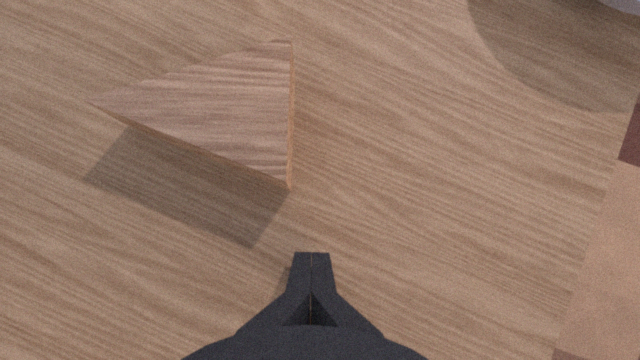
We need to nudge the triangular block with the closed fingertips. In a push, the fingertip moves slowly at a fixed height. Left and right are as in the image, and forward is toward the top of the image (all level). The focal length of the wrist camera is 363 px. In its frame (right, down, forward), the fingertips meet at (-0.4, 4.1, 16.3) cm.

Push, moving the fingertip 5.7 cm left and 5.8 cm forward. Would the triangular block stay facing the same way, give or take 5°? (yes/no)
no
